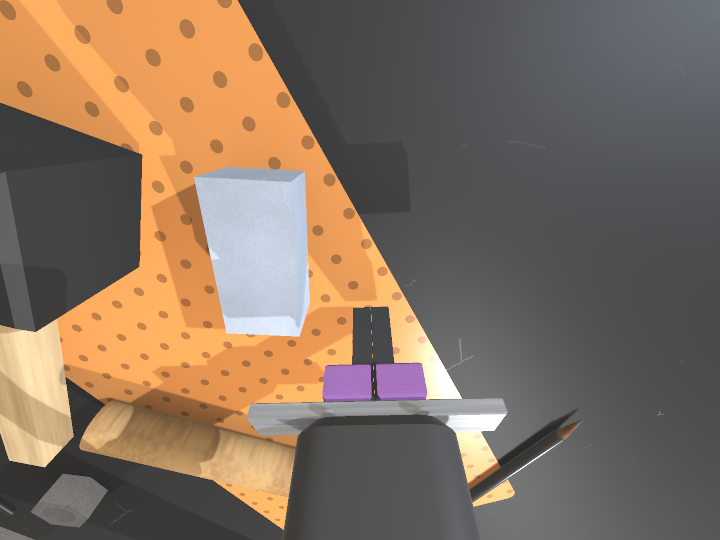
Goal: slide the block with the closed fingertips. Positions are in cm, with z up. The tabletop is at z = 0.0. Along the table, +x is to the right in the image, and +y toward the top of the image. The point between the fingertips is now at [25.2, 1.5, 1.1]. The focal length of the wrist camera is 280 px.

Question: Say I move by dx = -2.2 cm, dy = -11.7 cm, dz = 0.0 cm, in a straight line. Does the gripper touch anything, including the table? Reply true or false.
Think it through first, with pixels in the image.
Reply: Path of the gripper's tip: [371, 317] to [337, 449]
Height above the table: 1.1 cm to 1.1 cm
Nothing is in the way.
Answer: false

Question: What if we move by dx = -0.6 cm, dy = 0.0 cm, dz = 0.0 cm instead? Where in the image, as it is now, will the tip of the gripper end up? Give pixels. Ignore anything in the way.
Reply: [359, 317]

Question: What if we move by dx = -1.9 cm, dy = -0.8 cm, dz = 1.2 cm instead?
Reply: [333, 345]

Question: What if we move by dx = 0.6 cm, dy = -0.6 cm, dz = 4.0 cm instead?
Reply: [387, 387]

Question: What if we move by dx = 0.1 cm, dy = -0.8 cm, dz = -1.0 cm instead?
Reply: [372, 319]

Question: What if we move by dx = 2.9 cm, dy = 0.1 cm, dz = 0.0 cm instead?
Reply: [426, 316]
